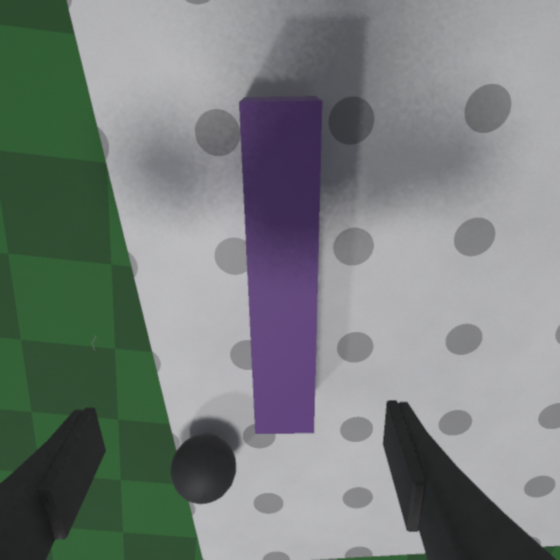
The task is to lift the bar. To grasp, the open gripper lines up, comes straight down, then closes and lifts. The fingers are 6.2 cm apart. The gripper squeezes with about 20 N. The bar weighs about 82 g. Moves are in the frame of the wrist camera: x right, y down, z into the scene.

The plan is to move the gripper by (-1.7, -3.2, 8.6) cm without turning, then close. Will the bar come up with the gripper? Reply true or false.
false

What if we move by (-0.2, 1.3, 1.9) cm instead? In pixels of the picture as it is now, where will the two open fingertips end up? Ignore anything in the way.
(121, 454) and (358, 449)

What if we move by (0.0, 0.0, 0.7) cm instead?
(112, 418) and (375, 411)

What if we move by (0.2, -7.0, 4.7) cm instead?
(164, 164) and (356, 158)

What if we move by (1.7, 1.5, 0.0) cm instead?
(178, 494) and (461, 488)

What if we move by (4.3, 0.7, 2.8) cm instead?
(293, 419) and (513, 413)
